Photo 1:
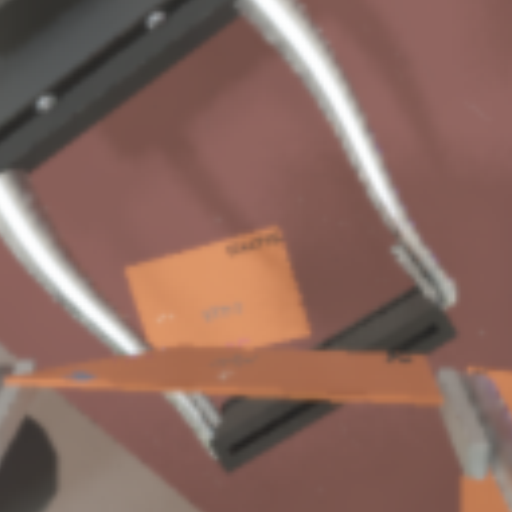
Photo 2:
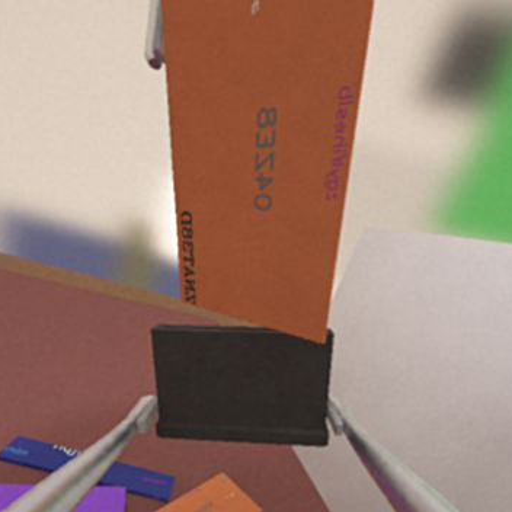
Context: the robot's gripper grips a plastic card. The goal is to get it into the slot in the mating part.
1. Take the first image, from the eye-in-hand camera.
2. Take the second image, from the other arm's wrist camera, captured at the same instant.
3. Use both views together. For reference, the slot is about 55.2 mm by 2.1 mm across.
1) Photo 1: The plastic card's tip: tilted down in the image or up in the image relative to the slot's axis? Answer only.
Down
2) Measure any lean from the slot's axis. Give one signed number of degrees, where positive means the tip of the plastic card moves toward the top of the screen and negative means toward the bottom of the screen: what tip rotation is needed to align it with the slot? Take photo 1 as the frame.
5
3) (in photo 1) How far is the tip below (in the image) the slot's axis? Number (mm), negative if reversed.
-9.4
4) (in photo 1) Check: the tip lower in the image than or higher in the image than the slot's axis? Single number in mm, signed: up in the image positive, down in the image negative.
9.4
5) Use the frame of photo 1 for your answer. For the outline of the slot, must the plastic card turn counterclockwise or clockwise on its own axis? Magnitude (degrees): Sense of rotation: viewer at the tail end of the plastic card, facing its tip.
Counterclockwise, 33 degrees
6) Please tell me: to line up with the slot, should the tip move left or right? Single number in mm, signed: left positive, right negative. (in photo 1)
-7.4
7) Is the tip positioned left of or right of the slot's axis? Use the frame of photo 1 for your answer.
Left
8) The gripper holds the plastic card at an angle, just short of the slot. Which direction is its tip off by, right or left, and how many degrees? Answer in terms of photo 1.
Right, 6 degrees
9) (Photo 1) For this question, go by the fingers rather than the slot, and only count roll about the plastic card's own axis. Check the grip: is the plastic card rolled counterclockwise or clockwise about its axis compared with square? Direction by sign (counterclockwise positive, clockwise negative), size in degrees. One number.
-1
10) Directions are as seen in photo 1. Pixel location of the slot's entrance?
[332, 389]
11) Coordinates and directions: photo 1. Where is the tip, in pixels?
[299, 351]
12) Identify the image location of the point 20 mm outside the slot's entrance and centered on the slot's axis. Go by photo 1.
[334, 408]
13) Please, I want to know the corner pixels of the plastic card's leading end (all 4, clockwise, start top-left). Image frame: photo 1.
[186, 345], [417, 354], [417, 358], [185, 349]
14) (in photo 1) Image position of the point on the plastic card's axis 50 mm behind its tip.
[262, 368]
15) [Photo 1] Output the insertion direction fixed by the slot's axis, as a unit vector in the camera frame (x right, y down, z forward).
[0.06, -0.01, 1.00]
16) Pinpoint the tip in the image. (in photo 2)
[241, 319]
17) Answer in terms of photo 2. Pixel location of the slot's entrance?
[241, 328]
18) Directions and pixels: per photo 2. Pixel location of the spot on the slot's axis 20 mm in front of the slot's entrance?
[241, 268]
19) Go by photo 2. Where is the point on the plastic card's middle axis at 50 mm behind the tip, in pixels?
[245, 115]
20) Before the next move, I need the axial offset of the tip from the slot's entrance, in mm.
5.9 mm
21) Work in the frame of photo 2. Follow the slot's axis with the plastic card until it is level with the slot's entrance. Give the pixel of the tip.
[241, 338]
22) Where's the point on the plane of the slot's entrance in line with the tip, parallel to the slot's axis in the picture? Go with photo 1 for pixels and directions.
[299, 348]
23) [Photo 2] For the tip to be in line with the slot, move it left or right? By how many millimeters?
0.0 mm
